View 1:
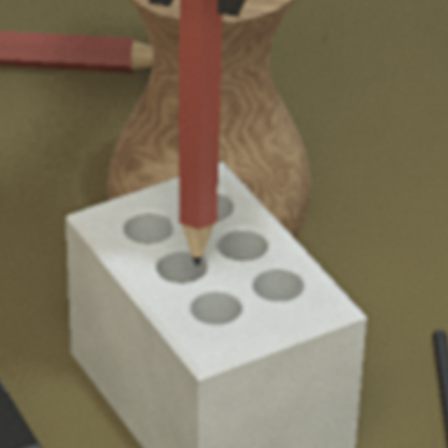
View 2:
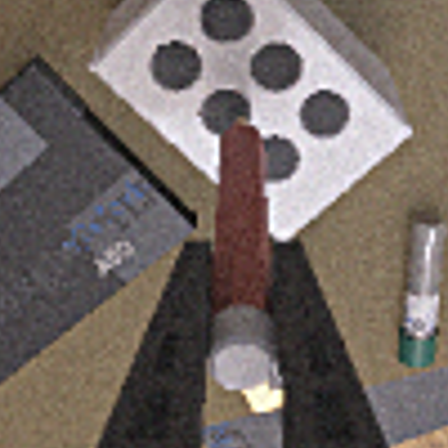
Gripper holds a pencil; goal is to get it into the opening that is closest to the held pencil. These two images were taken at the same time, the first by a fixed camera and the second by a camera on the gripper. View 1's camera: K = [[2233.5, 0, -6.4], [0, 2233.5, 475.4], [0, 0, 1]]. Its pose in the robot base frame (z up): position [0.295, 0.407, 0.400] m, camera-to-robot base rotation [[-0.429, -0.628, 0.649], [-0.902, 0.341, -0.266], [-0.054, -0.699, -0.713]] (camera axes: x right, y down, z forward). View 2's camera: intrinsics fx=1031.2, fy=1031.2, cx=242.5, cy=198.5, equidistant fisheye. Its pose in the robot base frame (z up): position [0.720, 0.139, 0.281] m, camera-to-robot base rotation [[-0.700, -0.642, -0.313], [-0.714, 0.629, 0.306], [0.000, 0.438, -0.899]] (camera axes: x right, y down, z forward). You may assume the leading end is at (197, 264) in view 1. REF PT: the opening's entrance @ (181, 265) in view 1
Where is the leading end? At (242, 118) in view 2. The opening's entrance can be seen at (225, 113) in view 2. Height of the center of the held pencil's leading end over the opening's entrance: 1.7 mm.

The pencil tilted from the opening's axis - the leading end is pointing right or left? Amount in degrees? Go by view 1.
0 degrees
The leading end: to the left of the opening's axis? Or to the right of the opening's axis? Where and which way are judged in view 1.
Right
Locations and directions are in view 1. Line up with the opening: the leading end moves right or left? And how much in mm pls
Left, 3.7 mm
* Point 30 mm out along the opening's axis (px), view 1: (182, 166)
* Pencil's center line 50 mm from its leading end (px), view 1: (199, 94)
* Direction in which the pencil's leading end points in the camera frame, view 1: [0.05, 0.70, 0.71]
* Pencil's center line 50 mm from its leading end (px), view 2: (242, 212)
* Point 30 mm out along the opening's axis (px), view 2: (223, 163)
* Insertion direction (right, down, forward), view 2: [0.00, -0.44, 0.90]
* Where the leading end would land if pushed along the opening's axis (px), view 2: (242, 116)
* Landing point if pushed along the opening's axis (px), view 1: (197, 270)
